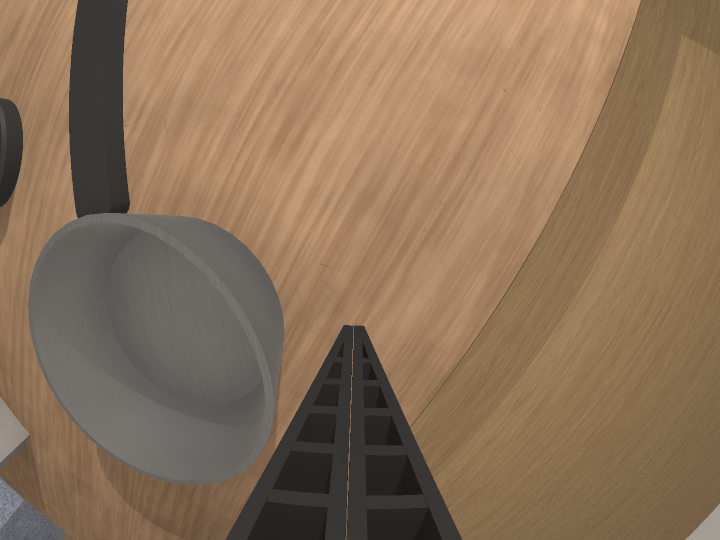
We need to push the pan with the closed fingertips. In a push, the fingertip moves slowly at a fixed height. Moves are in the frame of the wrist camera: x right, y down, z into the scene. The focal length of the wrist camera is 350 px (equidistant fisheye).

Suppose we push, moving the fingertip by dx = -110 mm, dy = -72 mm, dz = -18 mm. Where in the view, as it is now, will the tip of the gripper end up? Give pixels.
(89, 158)

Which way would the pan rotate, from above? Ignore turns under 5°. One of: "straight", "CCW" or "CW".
CCW

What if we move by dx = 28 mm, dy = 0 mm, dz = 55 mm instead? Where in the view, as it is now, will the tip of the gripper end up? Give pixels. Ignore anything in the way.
(407, 319)

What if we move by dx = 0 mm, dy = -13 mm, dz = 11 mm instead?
(353, 302)

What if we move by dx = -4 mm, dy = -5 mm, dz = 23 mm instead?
(344, 318)
